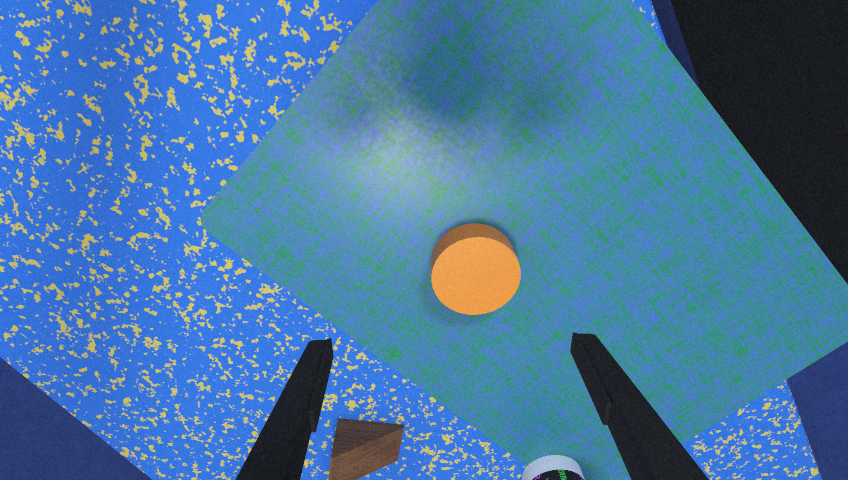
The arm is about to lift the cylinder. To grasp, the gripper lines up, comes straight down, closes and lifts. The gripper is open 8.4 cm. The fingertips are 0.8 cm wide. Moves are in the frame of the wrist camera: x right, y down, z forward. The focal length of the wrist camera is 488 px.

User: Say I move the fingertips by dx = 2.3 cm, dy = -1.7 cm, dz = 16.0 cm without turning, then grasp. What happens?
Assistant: It's held firmly, and lifts cleanly.

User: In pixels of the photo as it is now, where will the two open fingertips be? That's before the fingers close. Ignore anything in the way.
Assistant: (410, 271) and (533, 268)

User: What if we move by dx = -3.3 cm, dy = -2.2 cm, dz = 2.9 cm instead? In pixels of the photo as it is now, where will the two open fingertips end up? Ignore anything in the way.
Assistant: (264, 278) and (468, 273)

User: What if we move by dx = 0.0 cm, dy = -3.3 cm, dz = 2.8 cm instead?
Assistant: (345, 250) and (550, 245)

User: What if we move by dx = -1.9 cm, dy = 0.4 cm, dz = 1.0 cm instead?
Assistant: (286, 351) and (512, 346)

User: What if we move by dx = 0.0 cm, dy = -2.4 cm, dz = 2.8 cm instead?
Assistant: (345, 274) and (550, 270)
